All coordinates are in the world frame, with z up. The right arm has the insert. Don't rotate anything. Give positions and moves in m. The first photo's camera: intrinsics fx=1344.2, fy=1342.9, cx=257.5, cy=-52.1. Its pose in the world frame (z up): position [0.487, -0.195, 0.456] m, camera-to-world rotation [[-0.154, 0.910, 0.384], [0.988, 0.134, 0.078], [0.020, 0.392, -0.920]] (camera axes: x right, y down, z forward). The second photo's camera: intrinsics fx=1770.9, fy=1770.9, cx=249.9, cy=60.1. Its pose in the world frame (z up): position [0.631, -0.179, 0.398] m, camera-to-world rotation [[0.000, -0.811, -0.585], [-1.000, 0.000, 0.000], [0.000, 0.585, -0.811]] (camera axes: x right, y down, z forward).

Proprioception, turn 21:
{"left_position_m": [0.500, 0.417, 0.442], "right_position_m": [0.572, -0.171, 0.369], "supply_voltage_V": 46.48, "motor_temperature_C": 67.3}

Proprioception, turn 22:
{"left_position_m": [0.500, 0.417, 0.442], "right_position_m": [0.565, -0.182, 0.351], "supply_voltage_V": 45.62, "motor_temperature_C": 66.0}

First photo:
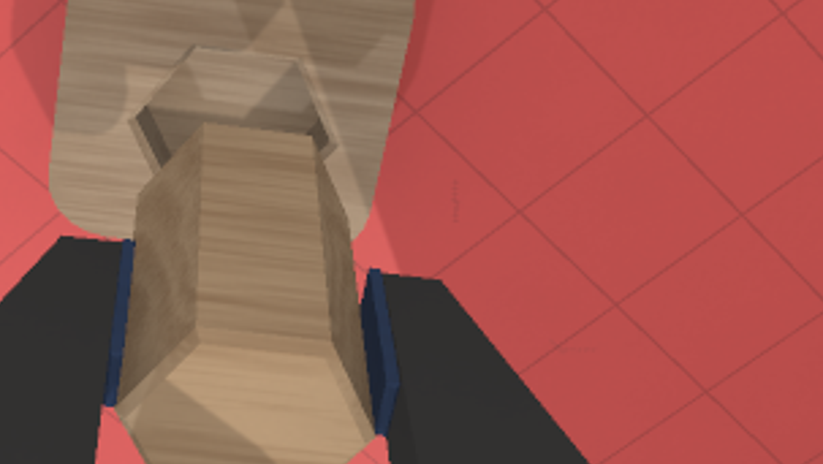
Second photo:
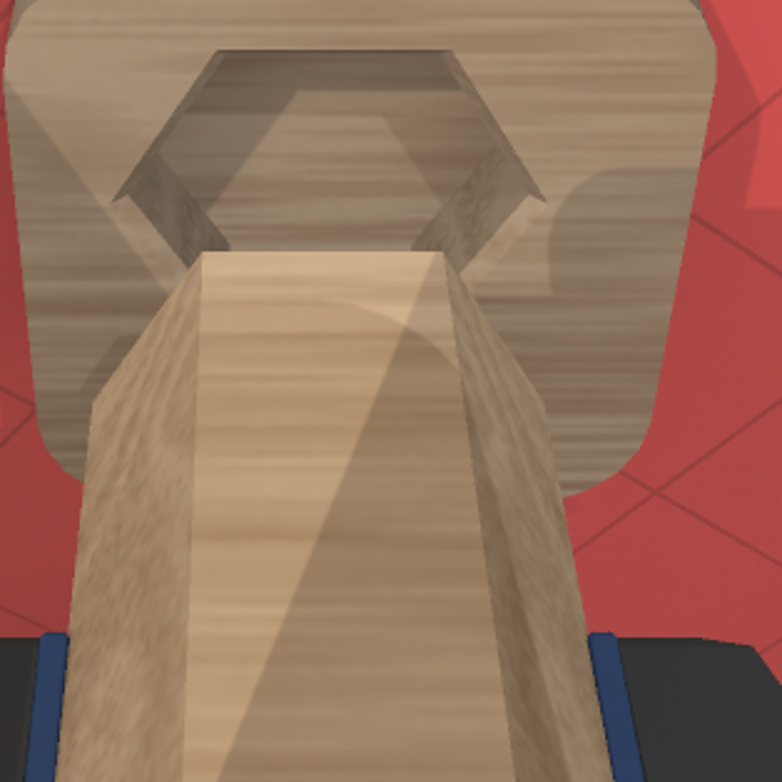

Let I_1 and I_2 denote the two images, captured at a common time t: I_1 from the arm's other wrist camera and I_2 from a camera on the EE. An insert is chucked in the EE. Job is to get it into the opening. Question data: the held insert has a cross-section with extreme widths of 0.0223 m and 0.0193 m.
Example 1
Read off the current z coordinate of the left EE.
0.442

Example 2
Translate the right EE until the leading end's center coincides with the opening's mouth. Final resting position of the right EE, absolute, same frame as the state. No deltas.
[0.565, -0.183, 0.337]

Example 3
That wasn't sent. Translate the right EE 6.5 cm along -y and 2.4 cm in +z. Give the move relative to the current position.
[0.000, -0.065, 0.024]
